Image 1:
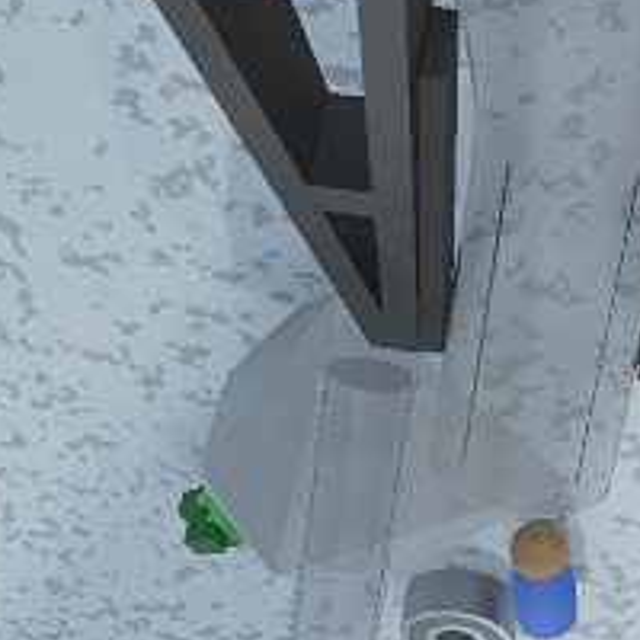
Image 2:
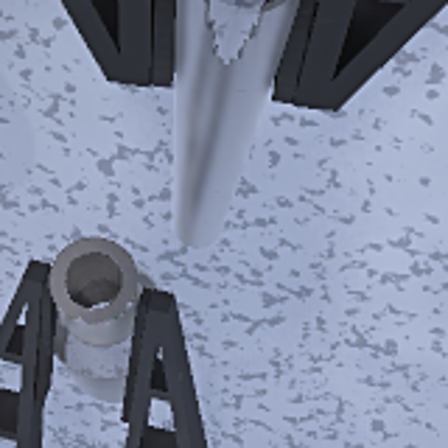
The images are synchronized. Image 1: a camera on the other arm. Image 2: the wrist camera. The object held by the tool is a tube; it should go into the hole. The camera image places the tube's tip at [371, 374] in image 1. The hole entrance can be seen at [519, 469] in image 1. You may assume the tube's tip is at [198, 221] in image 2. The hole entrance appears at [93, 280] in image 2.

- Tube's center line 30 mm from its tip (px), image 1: [336, 615]
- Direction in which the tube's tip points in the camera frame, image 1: [0.15, -0.87, -0.47]
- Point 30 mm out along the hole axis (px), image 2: [83, 250]
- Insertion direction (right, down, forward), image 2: [0.06, 0.17, 0.98]
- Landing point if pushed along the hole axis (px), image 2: [198, 222]
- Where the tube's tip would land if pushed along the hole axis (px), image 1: [371, 369]

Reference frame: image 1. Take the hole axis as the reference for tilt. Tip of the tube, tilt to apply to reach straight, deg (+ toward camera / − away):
5°

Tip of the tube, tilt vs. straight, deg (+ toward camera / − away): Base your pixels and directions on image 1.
-5°

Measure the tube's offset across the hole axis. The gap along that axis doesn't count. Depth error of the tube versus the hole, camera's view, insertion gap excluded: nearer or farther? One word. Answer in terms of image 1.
farther

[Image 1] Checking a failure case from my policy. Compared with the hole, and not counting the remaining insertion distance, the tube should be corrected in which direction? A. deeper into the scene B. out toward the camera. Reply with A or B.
B

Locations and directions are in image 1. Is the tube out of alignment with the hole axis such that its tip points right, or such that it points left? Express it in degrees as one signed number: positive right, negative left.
1

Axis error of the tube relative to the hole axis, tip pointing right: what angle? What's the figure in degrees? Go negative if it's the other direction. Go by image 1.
1

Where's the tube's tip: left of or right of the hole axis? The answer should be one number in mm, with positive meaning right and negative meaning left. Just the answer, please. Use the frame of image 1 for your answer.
-16.2
